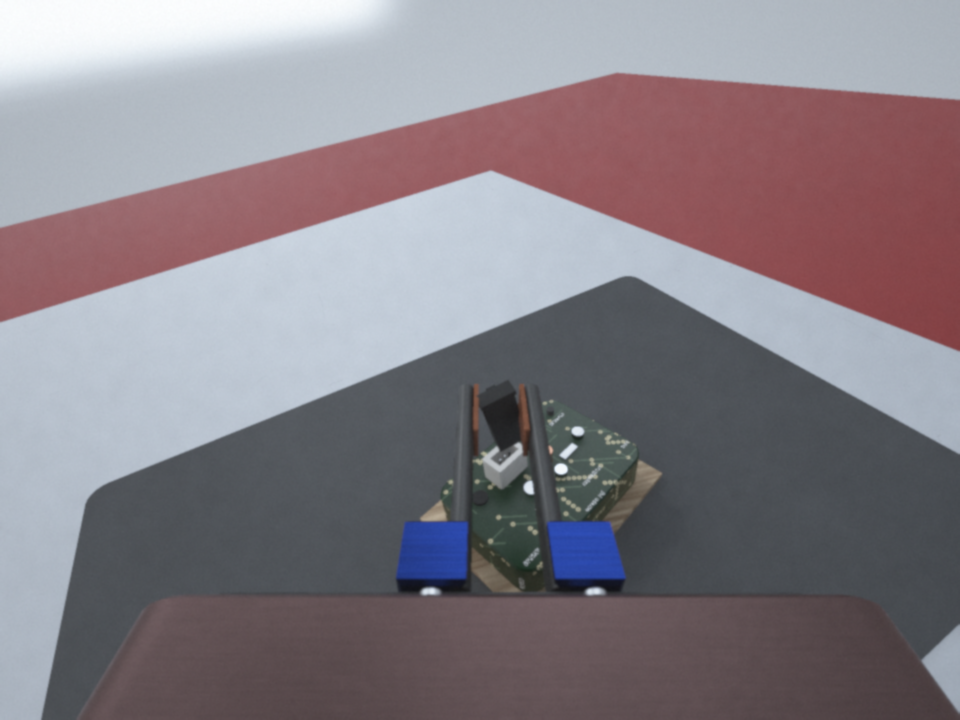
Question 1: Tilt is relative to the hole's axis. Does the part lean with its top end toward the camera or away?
toward

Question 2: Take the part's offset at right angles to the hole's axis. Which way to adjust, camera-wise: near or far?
Far.

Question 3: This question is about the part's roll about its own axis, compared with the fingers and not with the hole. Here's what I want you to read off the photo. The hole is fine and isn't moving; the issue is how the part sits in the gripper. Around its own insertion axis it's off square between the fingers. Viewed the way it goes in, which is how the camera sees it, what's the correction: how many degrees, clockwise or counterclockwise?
23 degrees clockwise

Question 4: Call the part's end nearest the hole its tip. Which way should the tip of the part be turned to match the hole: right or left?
Left

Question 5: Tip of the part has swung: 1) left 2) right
2

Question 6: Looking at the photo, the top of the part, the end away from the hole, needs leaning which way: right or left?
right

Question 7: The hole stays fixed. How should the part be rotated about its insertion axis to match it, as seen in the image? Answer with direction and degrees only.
counterclockwise 22 degrees

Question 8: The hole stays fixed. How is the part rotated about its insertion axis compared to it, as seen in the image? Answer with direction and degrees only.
clockwise 22 degrees

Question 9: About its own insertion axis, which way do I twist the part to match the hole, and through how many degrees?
Counterclockwise, through 22 degrees.

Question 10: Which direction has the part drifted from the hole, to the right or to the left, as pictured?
It has drifted to the right.

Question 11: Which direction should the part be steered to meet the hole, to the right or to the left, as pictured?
It should be steered to the left.

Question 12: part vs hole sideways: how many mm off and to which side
3.5 mm, right
